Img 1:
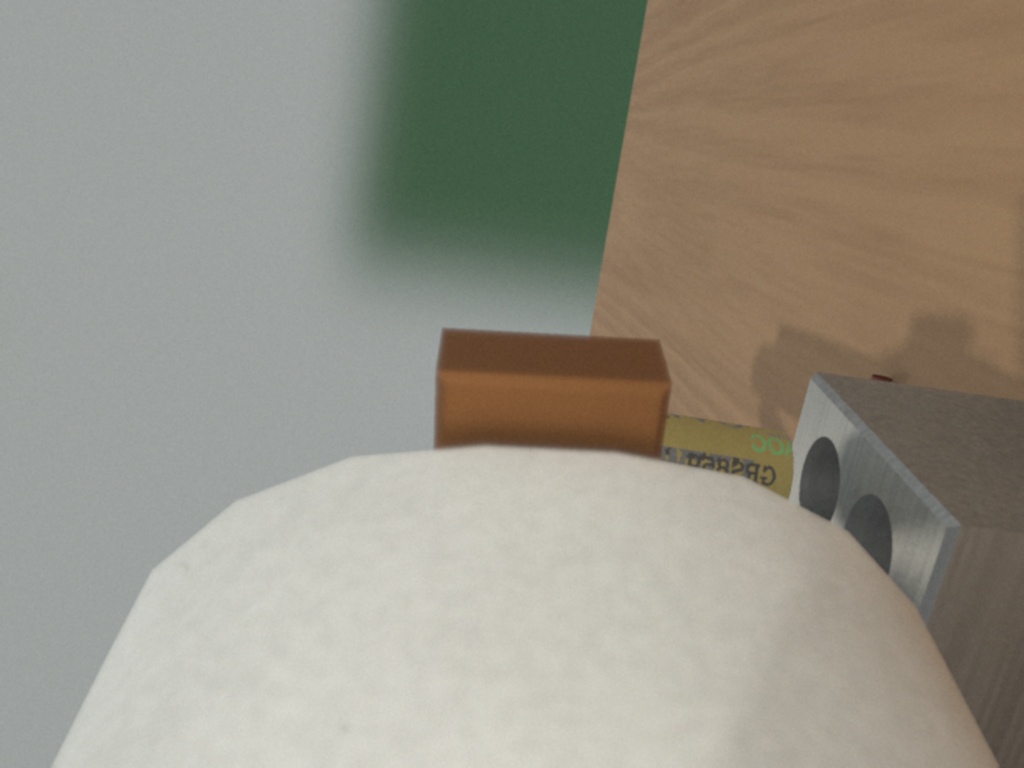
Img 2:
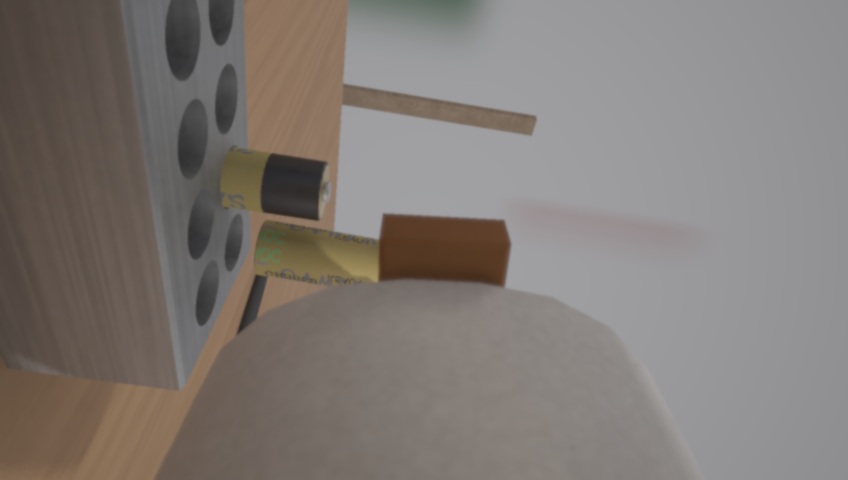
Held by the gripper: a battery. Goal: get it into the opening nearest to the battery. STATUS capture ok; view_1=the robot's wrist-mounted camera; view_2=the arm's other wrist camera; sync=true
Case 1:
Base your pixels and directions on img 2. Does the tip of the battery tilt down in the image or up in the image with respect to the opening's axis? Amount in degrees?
Up, 1.4°
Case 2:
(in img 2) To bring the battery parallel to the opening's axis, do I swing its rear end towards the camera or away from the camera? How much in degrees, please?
Towards, 0.9°
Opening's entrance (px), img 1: (818, 485)
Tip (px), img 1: (776, 478)
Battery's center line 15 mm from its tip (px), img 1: (680, 463)
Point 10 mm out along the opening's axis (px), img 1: (754, 477)
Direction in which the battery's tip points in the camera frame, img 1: [0.98, 0.16, 0.10]
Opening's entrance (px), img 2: (234, 242)
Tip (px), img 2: (260, 246)
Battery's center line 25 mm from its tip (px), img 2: (357, 263)
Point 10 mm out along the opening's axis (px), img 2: (273, 248)
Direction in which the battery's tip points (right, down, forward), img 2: [-0.98, -0.17, -0.08]
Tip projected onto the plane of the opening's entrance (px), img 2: (234, 242)
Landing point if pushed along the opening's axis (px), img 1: (818, 484)
